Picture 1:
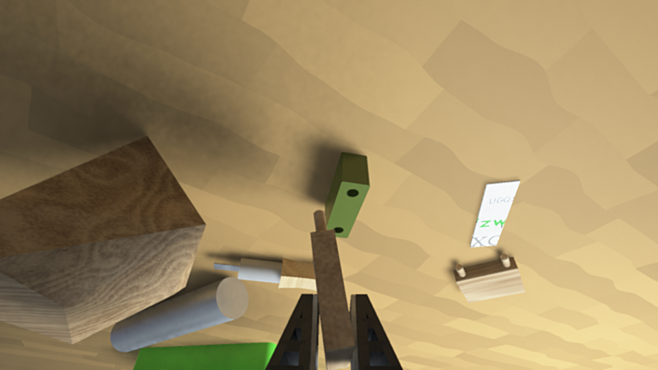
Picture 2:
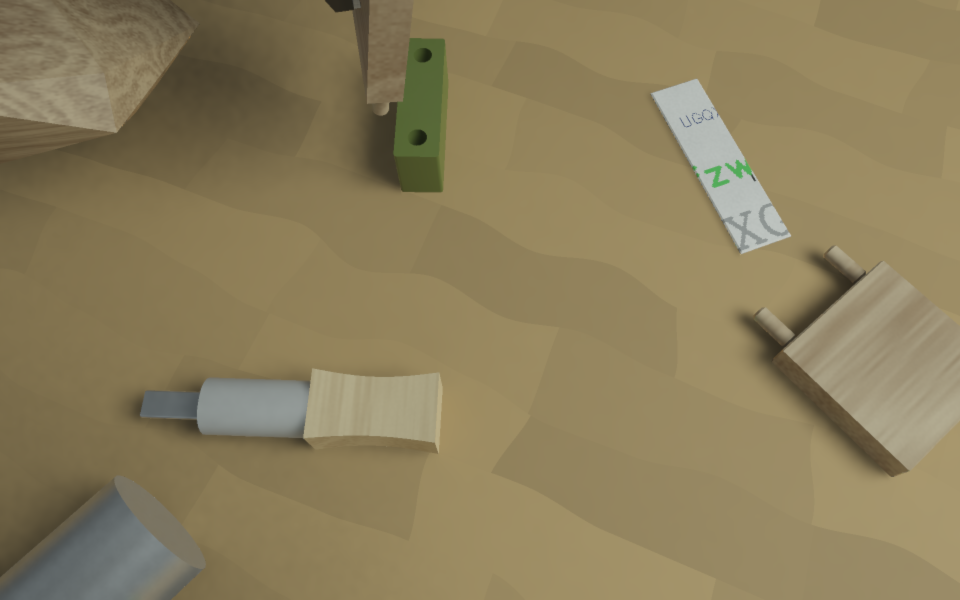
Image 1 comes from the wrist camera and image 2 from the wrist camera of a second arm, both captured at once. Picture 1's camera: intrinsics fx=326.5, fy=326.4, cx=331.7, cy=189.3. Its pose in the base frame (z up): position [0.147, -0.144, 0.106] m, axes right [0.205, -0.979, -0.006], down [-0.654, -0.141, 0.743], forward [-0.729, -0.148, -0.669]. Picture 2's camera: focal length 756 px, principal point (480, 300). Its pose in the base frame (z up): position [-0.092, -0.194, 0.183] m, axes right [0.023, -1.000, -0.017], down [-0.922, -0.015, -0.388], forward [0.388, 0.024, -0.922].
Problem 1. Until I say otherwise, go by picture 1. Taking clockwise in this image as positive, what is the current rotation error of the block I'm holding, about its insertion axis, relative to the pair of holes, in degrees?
-12°
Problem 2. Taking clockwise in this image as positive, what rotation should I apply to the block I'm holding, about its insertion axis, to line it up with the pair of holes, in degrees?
+12°
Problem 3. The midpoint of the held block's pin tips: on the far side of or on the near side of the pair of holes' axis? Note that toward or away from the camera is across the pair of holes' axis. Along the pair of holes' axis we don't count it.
Near side
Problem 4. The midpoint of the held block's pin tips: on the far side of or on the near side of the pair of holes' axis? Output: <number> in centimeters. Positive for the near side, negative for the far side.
0.32
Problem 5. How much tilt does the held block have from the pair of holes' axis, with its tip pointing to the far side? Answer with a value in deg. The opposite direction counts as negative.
-6
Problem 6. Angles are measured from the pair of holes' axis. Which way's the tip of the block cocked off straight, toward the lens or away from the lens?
Toward
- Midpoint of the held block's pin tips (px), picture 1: (319, 229)
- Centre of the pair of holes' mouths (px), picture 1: (345, 212)
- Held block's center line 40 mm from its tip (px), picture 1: (334, 332)
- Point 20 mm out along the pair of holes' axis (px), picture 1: (346, 252)
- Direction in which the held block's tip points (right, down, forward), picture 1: [-0.15, -0.80, 0.58]
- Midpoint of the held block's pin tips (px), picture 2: (372, 63)
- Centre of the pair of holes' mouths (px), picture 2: (420, 95)
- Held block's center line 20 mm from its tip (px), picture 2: (374, 10)
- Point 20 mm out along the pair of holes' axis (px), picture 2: (412, 42)
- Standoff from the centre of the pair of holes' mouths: 1.12 cm
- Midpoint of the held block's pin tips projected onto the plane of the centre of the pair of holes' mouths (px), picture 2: (378, 91)
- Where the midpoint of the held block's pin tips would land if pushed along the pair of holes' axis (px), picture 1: (320, 208)
